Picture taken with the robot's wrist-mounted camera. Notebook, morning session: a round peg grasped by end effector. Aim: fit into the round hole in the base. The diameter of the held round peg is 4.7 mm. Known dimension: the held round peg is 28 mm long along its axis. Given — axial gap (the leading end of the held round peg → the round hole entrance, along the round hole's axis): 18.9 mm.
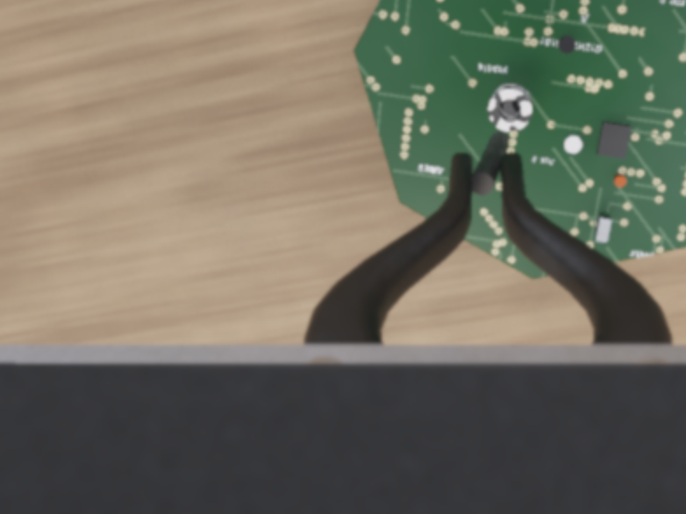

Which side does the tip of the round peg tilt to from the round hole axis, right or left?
right
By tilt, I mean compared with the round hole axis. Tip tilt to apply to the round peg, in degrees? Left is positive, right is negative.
+5°
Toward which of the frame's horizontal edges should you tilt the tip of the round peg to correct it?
Toward the bottom edge
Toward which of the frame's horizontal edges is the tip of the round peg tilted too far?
Toward the top edge
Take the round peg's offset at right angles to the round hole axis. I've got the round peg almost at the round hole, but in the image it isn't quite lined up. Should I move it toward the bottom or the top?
top
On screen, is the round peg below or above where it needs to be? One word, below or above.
below
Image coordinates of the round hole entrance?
(510, 110)
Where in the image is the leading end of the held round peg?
(499, 140)
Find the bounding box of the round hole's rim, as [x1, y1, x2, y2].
[498, 98, 522, 122]
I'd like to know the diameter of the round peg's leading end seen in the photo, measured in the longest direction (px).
20 px
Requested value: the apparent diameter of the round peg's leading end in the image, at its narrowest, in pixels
19 px
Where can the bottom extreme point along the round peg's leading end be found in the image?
(499, 150)
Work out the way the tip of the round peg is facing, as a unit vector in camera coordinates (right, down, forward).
[0.16, -0.32, 0.93]
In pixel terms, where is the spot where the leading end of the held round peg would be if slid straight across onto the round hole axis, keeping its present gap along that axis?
(507, 124)
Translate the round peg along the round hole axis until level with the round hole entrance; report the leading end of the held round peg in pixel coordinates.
(503, 125)
